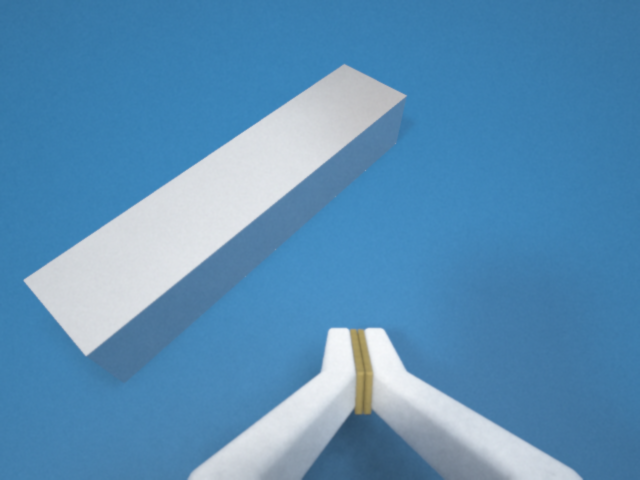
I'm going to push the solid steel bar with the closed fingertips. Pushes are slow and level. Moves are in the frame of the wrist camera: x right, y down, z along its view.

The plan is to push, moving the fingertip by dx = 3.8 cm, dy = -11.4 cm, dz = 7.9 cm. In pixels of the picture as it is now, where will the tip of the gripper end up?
(427, 36)

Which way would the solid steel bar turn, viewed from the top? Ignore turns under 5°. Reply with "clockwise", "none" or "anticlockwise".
none
